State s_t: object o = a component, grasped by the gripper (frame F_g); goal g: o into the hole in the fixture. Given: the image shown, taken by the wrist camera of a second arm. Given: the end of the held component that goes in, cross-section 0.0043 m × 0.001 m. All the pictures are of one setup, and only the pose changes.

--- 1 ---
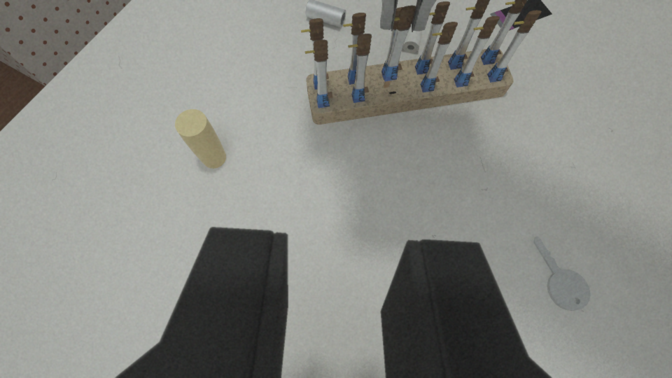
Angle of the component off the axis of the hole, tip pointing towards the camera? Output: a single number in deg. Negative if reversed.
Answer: -3.7
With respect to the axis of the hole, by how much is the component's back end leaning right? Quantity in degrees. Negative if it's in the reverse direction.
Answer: +2.3
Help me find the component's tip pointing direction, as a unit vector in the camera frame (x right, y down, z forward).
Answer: [-0.03, 0.29, 0.96]

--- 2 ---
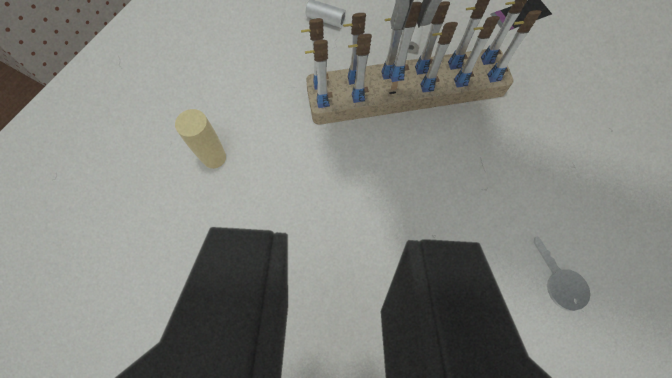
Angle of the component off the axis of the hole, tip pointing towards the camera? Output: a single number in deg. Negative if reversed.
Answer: 0.0
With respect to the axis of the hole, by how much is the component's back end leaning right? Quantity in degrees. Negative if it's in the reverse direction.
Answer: 0.0
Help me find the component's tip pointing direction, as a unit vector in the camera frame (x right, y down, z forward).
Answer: [-0.01, 0.36, 0.93]

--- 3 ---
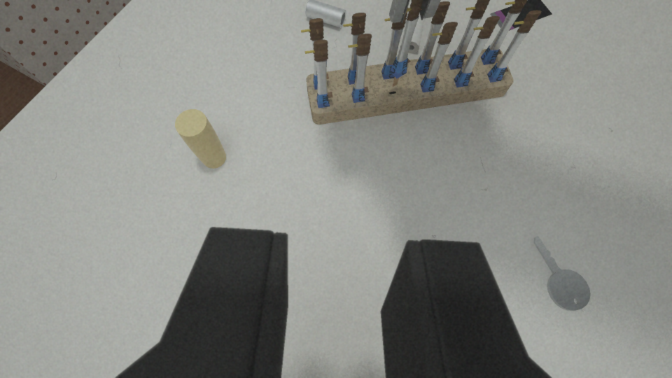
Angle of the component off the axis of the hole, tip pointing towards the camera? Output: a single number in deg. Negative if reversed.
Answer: +1.3
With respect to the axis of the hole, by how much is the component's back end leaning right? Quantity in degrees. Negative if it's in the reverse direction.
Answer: +0.6
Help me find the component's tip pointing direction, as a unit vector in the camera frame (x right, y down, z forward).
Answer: [-0.02, 0.37, 0.93]

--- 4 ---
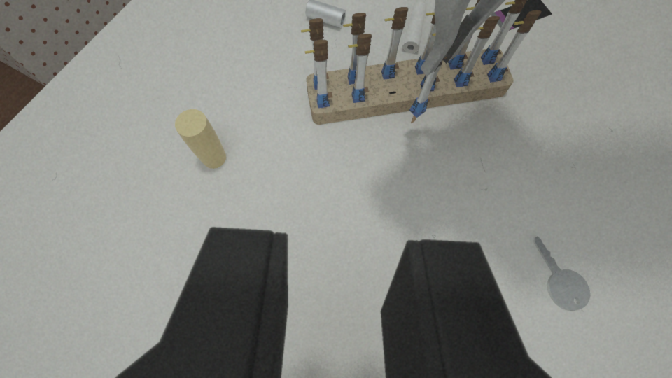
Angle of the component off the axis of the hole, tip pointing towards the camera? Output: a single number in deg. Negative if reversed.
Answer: +0.4
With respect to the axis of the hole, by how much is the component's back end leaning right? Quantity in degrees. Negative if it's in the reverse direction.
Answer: +0.8
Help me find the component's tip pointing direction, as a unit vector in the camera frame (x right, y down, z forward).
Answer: [-0.02, 0.36, 0.93]

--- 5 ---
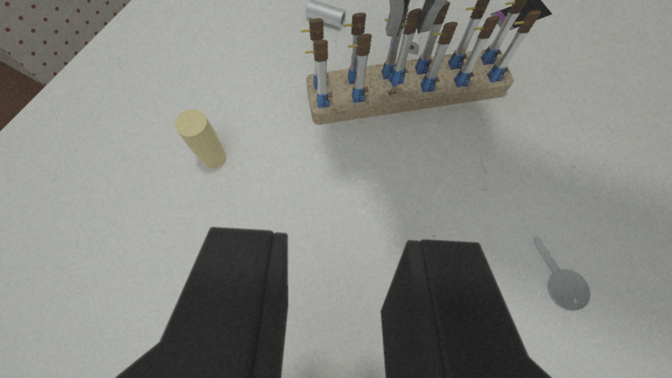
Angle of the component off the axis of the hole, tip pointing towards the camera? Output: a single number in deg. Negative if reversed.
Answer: -0.2
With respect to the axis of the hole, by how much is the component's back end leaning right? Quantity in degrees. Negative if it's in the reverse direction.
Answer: +0.9
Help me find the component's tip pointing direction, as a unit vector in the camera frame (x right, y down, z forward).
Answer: [-0.02, 0.35, 0.94]

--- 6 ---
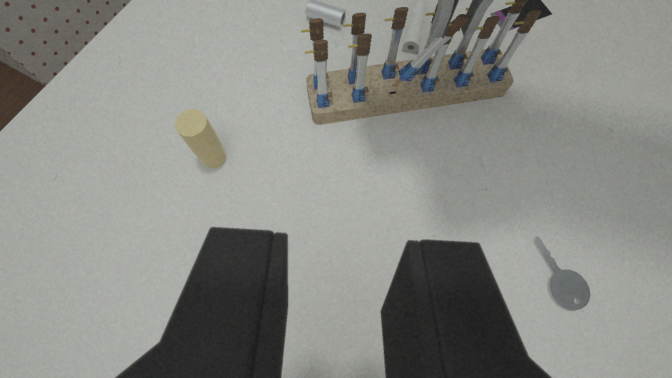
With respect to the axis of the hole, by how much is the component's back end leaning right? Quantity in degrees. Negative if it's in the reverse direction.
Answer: +21.3
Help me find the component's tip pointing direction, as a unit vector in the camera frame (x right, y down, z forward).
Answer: [-0.36, 0.25, 0.90]

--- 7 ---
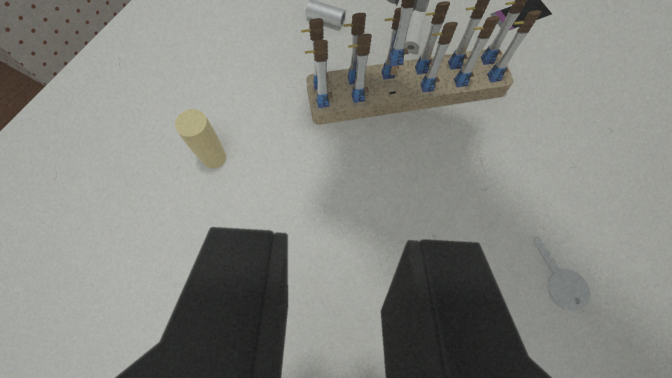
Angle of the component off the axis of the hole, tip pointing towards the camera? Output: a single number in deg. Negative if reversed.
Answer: -0.2
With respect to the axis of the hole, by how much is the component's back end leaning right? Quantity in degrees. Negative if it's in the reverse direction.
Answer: -0.4
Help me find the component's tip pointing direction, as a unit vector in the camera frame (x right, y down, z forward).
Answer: [0.00, 0.35, 0.94]

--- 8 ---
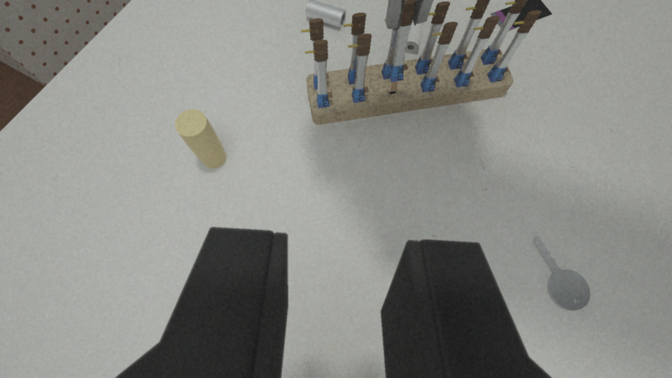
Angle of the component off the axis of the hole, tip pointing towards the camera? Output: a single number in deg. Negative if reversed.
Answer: +0.5
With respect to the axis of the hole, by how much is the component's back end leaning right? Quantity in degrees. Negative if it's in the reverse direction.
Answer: -2.6
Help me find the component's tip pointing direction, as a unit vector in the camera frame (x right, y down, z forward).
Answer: [0.03, 0.37, 0.93]
